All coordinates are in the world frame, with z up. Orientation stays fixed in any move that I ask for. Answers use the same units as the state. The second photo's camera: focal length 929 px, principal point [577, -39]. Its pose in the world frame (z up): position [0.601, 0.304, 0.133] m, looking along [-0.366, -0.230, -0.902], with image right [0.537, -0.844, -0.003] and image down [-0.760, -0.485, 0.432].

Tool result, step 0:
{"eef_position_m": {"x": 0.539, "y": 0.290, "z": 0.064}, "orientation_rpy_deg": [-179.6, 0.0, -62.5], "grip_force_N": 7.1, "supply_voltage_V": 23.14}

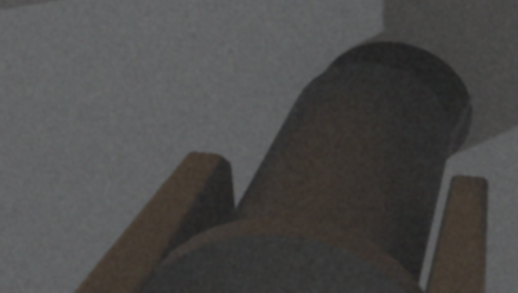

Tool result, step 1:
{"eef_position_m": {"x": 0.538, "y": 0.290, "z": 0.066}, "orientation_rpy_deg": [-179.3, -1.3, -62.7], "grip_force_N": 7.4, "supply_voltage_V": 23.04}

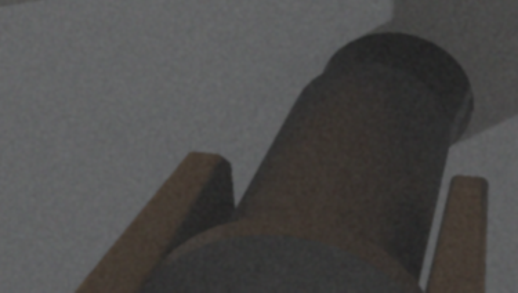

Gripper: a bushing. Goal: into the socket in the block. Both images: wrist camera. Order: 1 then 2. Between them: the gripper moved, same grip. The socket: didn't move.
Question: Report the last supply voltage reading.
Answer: 23.04 V
